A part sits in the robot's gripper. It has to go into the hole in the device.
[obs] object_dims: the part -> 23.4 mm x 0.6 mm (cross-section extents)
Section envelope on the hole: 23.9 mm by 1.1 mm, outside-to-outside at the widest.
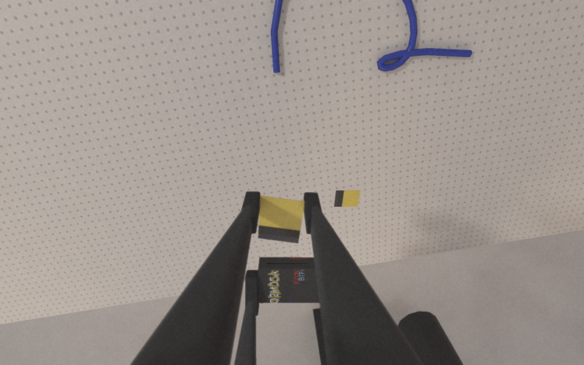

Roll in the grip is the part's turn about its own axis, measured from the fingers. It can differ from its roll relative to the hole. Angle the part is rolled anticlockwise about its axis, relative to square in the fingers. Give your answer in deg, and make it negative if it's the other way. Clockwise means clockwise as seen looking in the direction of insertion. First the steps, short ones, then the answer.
Across its leading end, its midline runs from x=258, y=237 to x=297, y=243
Square in the fingers, that would run from x=258, y=239 to x=297, y=241
So it's rolled about 6° clockwise
Answer: -6
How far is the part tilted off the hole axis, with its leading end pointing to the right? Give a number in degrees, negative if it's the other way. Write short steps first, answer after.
Leading end at x=278, y=240
30 mm back along its center line: x=282, y=199
If it were straight, that would be at x=278, y=194
The difference has a component of 4.2 px to the right
At about 1.9 px/mm, that's 4.2 / 1.9 = 2.2 mm
Its back end leans asin(2.2 / 30) = 4° that way, so its leading end points to the left
Answer: -4
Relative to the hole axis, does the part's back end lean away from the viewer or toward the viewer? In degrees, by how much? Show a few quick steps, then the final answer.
If it were straight, the part would be seen about 53° from end-on
It's seen about 45° from end-on
Its back end leans 53 - 45 = 8° toward the viewer, so its leading end points away from the viewer
Answer: toward, 8°
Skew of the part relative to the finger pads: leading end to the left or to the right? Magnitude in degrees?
left, 4°
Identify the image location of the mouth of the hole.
x=287, y=263
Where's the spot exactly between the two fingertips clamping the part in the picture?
x=282, y=199
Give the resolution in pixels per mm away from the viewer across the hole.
1.1
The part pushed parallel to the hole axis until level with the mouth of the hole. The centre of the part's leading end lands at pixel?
x=277, y=263
